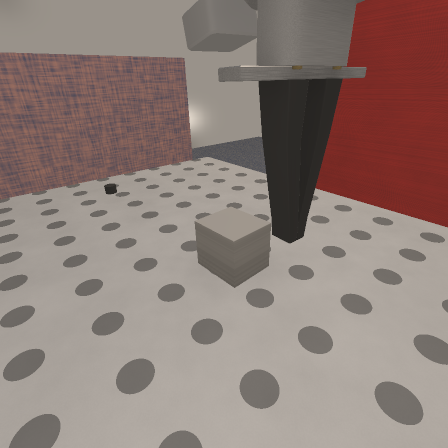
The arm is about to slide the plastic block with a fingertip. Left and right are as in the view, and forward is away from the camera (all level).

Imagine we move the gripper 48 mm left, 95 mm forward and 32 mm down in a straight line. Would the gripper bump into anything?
Yes
